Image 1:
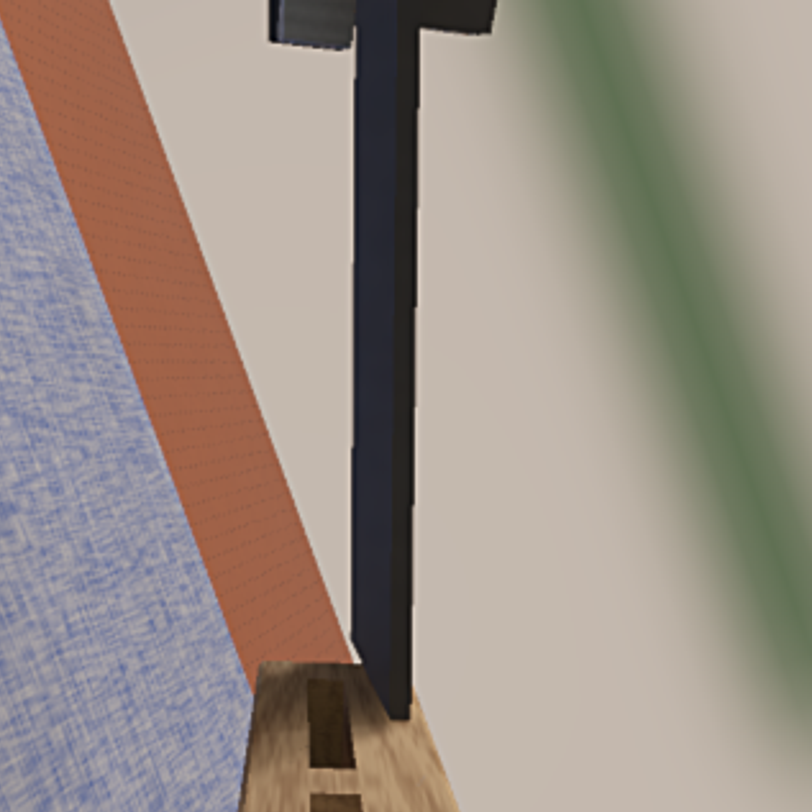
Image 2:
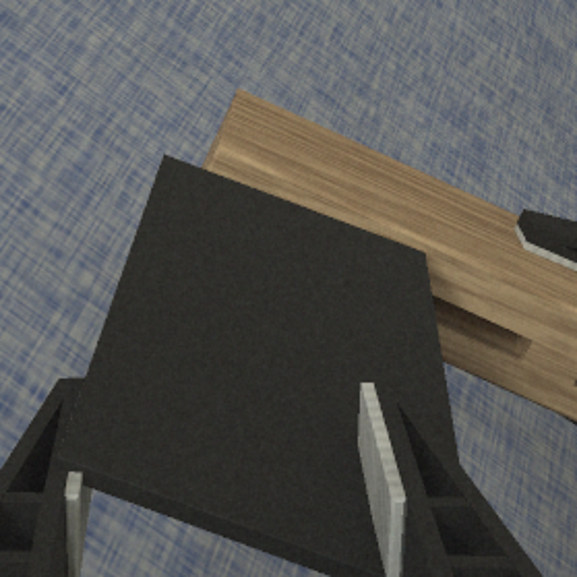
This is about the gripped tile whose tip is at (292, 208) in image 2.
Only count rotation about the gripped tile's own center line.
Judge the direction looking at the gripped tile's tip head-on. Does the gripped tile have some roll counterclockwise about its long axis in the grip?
Yes
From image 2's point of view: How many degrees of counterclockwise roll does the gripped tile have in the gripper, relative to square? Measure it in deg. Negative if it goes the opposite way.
-19
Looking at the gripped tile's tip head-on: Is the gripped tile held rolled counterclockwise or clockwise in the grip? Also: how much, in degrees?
Counterclockwise, 19 degrees
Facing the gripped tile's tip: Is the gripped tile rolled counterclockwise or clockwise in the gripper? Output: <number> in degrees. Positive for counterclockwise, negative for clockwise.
19
